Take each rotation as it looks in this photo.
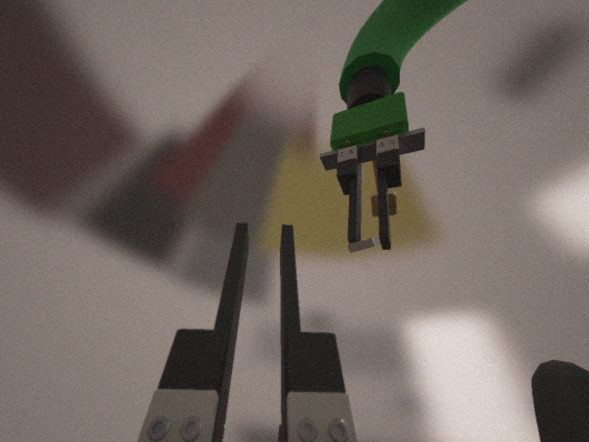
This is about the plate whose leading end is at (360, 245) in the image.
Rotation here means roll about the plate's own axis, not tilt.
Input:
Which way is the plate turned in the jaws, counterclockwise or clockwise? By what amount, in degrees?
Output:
13° counterclockwise
